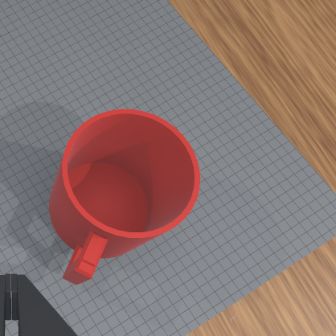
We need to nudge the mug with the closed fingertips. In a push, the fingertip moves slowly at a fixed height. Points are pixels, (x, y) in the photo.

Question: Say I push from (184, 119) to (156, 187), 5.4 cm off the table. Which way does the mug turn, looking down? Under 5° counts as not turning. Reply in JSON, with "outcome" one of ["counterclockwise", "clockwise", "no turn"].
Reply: {"outcome": "clockwise"}

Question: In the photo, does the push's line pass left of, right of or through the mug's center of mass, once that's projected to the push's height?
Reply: Right of it

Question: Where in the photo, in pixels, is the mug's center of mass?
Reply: (107, 201)

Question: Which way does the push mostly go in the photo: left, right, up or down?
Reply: down
